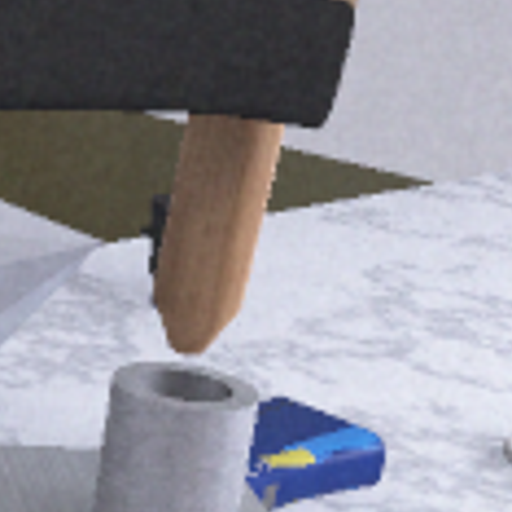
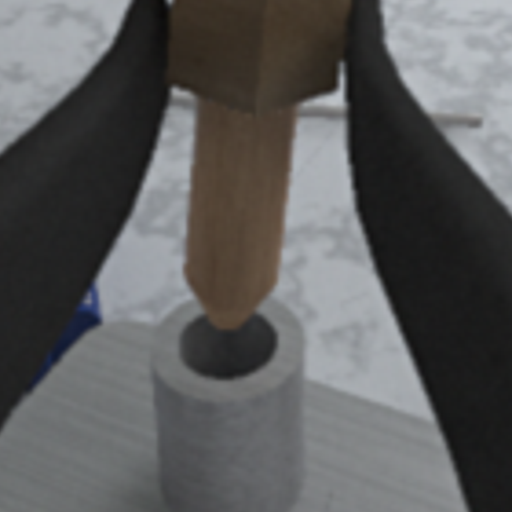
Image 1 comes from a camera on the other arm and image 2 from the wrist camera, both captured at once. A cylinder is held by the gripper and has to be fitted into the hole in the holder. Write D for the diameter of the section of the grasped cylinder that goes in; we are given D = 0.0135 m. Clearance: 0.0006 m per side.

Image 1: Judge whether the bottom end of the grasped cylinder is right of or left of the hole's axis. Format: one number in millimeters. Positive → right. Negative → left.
-0.8

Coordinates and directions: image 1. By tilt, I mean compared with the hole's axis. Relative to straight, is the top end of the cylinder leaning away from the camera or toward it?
It leans 6 degrees toward the camera.

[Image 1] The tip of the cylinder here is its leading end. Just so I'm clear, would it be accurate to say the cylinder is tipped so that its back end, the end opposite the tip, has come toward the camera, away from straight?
Yes
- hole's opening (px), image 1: (185, 385)
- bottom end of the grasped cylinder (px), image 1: (186, 348)
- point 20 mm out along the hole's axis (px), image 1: (206, 256)
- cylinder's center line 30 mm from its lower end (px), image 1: (229, 153)
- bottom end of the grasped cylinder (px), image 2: (227, 315)
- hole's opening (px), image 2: (227, 342)
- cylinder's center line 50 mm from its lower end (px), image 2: (256, 13)
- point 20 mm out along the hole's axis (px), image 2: (223, 230)
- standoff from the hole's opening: 6.0 mm
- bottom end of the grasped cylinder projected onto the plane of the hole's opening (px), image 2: (228, 348)
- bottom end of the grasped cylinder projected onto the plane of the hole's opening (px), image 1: (179, 386)

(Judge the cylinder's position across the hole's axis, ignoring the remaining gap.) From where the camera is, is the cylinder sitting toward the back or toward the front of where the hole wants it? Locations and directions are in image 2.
front

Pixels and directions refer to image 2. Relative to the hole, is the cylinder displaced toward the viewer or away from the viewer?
Toward the viewer
